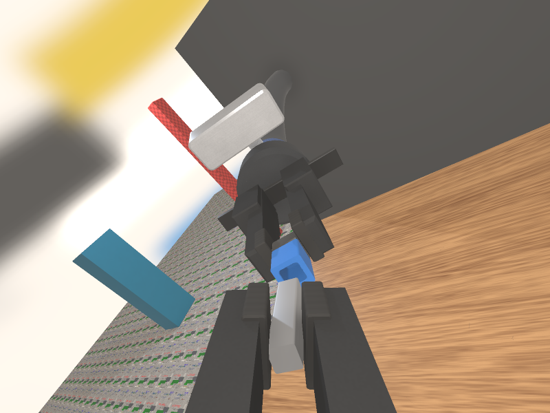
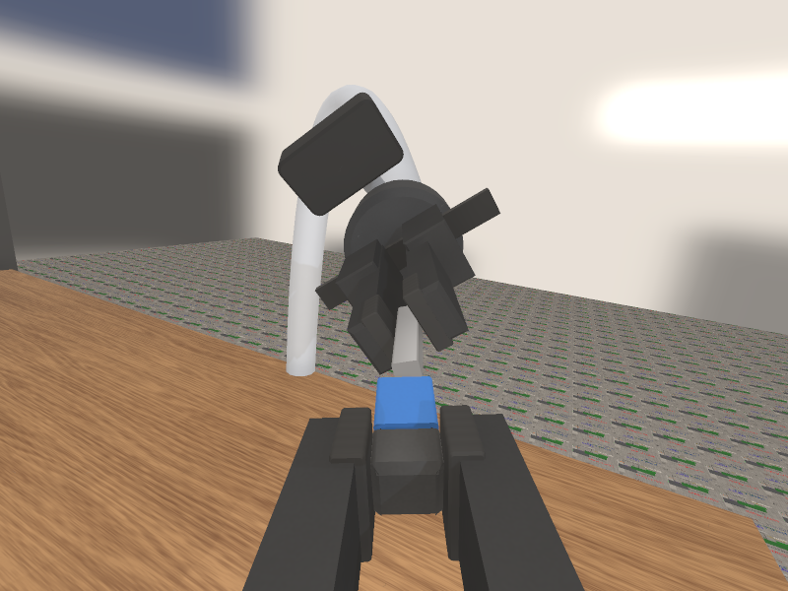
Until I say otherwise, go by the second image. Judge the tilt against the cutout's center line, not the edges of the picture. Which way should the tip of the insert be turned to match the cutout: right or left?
Right

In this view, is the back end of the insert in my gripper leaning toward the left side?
No

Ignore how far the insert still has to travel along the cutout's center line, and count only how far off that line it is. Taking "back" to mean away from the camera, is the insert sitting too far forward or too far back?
too far forward

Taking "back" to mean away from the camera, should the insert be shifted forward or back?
back

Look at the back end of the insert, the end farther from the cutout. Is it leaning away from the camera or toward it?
Toward it

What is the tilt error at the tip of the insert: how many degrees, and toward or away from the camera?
4° away from the camera

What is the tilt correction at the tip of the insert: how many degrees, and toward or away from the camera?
4° toward the camera

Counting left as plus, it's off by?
-0.9 mm

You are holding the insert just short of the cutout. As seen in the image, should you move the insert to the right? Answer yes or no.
No
